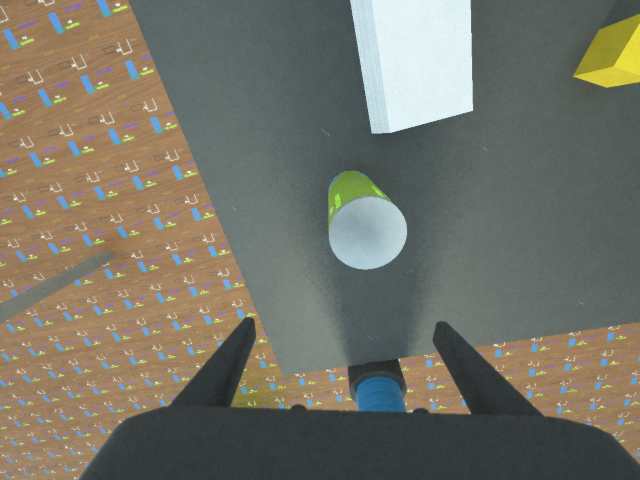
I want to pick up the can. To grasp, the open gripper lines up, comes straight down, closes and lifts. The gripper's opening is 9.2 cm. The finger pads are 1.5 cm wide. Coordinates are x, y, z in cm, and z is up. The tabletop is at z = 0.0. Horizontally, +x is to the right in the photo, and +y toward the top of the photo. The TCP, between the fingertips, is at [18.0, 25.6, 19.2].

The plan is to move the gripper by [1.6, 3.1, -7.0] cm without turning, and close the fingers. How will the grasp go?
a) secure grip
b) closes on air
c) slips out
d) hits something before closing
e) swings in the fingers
a

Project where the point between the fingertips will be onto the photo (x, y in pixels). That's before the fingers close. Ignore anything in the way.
[362, 227]

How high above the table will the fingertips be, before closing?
12.3 cm
